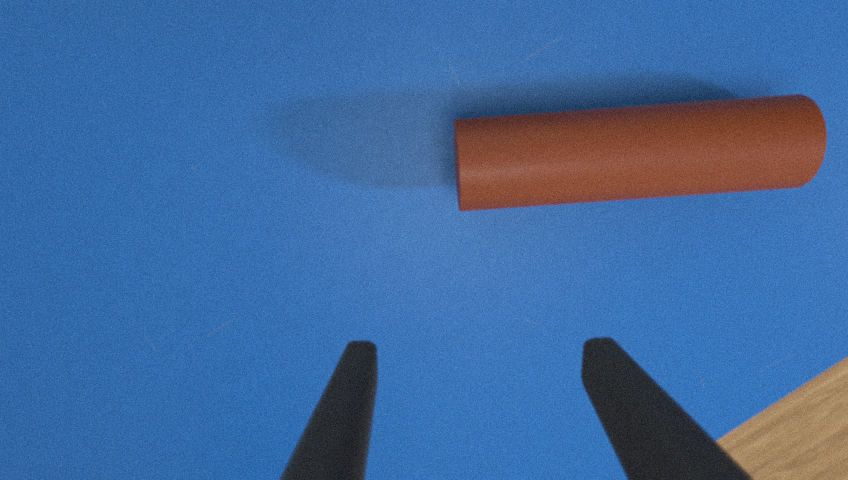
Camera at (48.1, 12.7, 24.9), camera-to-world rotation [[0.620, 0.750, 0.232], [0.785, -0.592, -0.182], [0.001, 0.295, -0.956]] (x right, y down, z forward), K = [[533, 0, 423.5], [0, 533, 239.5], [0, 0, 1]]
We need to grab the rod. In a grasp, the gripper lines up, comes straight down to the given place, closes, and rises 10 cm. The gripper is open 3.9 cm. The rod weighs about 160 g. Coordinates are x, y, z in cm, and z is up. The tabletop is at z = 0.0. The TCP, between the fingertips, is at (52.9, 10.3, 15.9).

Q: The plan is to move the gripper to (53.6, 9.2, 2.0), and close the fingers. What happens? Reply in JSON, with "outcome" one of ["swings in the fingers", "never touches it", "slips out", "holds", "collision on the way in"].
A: {"outcome": "never touches it"}

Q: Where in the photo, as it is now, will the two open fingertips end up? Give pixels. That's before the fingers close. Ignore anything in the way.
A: (393, 227) and (481, 226)

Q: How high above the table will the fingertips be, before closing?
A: 2.0 cm

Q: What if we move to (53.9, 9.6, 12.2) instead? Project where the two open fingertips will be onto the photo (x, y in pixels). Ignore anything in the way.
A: (392, 333) and (540, 332)

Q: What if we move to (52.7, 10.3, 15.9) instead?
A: (372, 357) and (577, 355)
